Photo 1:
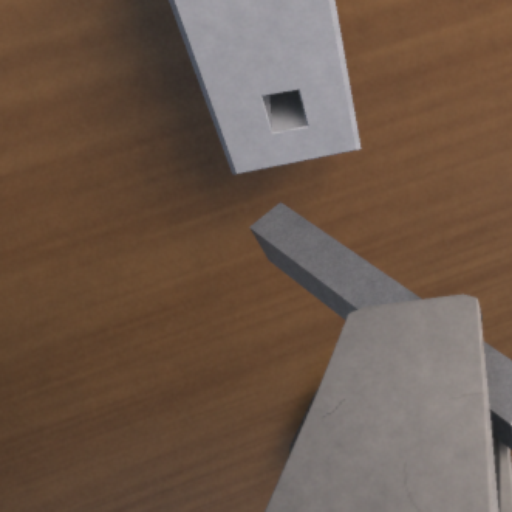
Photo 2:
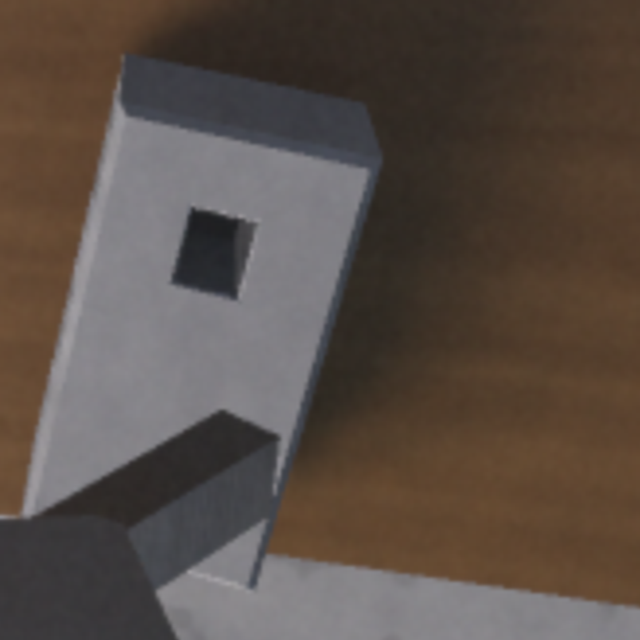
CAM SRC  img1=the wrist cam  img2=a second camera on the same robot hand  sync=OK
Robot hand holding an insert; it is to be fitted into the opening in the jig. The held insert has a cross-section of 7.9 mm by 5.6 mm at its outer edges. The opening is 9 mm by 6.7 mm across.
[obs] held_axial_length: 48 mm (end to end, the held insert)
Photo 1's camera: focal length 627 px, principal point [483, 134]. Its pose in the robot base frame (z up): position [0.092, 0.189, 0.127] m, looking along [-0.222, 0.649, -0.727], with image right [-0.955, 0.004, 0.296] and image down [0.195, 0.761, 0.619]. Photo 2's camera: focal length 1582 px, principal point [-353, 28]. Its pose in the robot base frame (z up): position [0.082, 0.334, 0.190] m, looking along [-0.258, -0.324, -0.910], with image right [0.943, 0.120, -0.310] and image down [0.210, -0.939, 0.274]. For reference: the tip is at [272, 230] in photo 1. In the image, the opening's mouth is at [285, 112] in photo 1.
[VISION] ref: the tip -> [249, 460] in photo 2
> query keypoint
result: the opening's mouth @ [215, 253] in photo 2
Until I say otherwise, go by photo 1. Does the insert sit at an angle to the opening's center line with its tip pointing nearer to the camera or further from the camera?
Further

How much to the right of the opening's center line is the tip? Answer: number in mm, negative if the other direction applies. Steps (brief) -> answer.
Tip at [272, 230], opening at [285, 112]
Gap along the axis ≈ 33.8 mm
Pushed straight in, it lands at [263, 98]
Its miss has a component of 20.7 px to the left
Scale that way ≈ 5.5 px/mm
Offset = 20.7 / 5.5 = 3.8 mm
Answer: -3.8

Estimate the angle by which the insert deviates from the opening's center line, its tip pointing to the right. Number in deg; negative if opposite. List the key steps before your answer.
Tip at [272, 230]
30 mm back along its center line: [415, 334]
If it were straight, that would be at [285, 421]
The difference has a component of 138.3 px to the right
At about 8.64 px/mm, that's 138.3 / 8.64 = 16.0 mm
Its tail end leans asin(16.0 / 30) = 32° that way, so its tip points to the left
Answer: -32

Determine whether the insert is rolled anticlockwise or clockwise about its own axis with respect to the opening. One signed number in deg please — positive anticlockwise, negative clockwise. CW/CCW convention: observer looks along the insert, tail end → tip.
7
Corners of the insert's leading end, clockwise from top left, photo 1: [251, 225], [276, 205], [291, 234], [268, 254]
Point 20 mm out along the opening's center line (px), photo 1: [293, 182]
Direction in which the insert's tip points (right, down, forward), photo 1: [-0.77, -0.35, 0.53]
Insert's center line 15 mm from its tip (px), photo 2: [145, 523]
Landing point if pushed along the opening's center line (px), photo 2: [237, 294]
